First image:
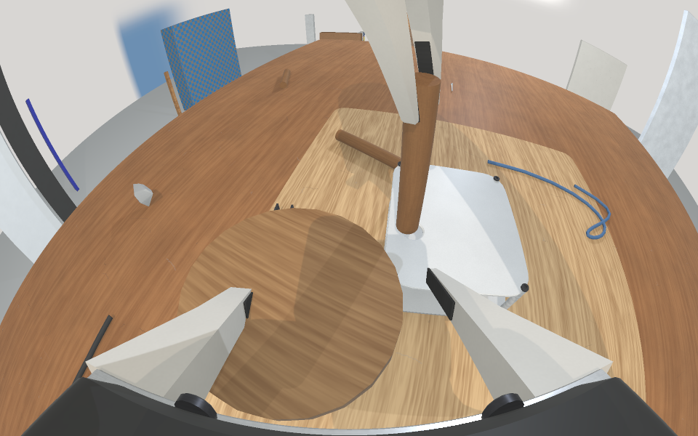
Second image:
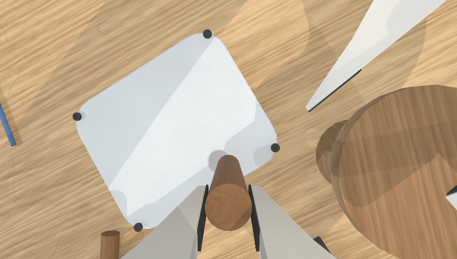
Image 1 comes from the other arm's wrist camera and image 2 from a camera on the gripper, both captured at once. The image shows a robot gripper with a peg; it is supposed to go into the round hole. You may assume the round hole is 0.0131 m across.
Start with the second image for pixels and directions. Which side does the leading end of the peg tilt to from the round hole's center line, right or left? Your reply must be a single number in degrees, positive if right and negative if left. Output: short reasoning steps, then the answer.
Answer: Leading end at (228, 166)
50 mm back along its center line: (228, 182)
If it were straight, that would be at (215, 181)
The difference has a component of 13.0 px right
At about 2.52 px/mm, that's 13.0 / 2.52 = 5.2 mm
Its back end leans asin(5.2 / 50) = 6° that way, so its leading end points left
So: -6
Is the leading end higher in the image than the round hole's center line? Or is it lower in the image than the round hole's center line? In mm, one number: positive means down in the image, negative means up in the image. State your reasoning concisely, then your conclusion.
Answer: Leading end at (228, 166), round hole at (219, 161)
Gap along the axis ≈ 10.1 mm
Pushed straight in, it lands at (230, 164)
Its miss has a component of 2.6 px down in the image
Scale that way ≈ 1.66 px/mm
Offset = 2.6 / 1.66 = 1.6 mm
So: 1.6
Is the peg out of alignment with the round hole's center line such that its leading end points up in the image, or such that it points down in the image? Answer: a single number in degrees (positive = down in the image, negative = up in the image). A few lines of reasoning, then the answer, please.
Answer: Leading end at (228, 166)
50 mm back along its center line: (228, 182)
If it were straight, that would be at (215, 181)
The difference has a component of 1.5 px down in the image
At about 2.54 px/mm, that's 1.5 / 2.54 = 0.6 mm
Its back end leans asin(0.6 / 50) = 1° that way, so its leading end points up in the image
So: -1
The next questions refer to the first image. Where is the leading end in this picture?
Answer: (407, 224)
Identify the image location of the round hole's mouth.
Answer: (412, 230)
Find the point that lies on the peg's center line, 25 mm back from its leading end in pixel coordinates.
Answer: (411, 195)
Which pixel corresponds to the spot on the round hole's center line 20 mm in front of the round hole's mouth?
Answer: (418, 207)
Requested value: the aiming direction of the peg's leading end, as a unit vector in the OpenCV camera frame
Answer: [0.09, 0.60, 0.79]
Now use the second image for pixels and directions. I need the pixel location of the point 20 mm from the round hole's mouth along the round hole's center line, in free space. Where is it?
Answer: (214, 165)
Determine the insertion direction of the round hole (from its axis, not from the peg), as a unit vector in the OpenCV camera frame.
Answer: [0.10, 0.01, 0.99]
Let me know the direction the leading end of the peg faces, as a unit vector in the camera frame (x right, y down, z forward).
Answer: [0.00, 0.00, 1.00]
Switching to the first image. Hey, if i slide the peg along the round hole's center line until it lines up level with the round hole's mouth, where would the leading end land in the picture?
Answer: (404, 235)
